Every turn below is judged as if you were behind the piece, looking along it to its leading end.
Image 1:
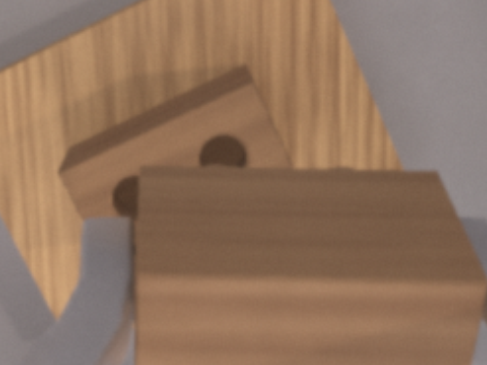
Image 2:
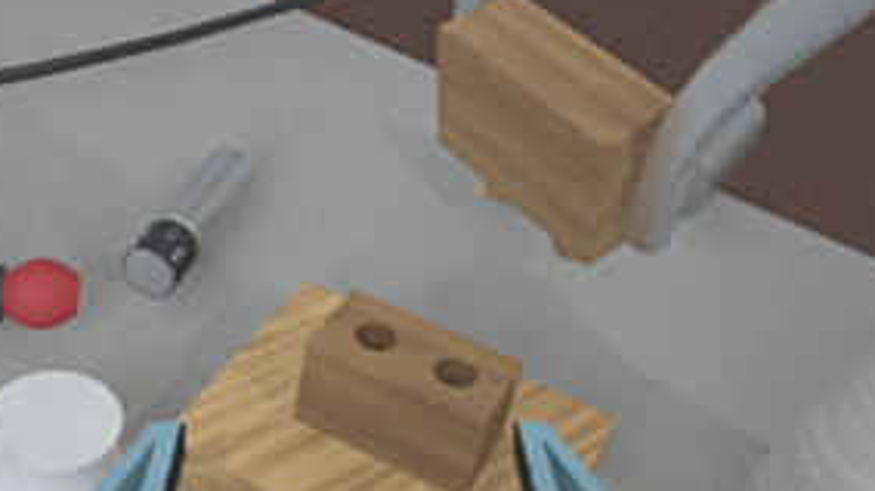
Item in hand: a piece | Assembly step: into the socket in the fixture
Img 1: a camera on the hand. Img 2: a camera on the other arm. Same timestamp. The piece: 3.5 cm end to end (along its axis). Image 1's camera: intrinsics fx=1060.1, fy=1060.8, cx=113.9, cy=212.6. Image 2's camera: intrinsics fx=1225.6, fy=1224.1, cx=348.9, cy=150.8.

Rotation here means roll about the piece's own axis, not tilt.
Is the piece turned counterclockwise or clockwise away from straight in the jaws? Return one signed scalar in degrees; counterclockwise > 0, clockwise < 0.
0
